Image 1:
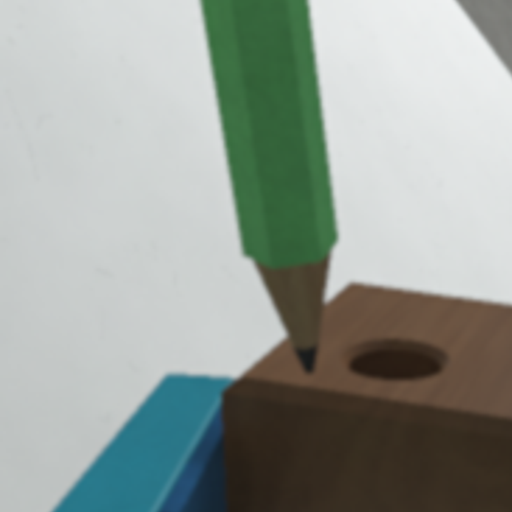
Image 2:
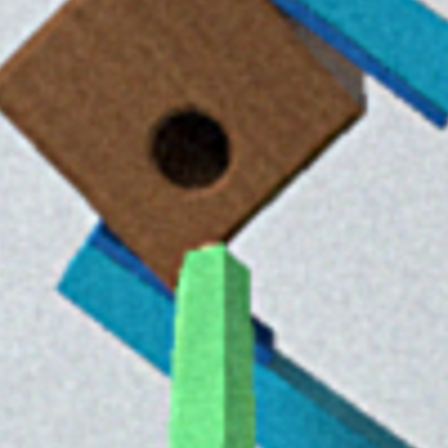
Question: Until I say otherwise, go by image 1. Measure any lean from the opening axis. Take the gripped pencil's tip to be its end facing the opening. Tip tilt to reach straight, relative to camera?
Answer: 7.3° toward the camera.

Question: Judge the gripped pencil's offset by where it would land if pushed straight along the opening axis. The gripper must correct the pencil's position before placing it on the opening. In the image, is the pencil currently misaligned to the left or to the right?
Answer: To the left

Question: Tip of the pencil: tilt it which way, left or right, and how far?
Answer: 6.7° to the left

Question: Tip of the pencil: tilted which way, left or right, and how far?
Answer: 6.7° to the right

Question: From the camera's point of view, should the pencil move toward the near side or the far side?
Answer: Toward the far side.

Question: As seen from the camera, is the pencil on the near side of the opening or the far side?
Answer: near
